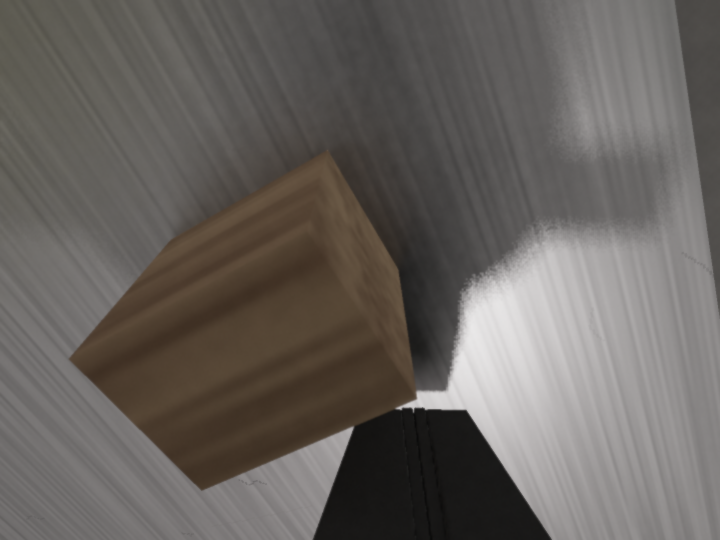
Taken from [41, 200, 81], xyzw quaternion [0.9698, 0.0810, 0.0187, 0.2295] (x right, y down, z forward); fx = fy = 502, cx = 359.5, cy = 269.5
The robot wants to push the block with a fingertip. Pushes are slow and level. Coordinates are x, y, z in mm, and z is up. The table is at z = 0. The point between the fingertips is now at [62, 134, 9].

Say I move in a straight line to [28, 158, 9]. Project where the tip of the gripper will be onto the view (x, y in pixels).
[240, 288]

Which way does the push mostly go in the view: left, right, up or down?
left

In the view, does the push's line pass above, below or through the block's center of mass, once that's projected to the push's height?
Below it

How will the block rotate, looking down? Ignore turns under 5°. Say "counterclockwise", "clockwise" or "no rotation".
clockwise

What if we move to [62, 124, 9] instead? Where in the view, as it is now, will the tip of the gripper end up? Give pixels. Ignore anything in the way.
[401, 462]

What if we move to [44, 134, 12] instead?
[317, 424]

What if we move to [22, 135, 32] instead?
[148, 502]
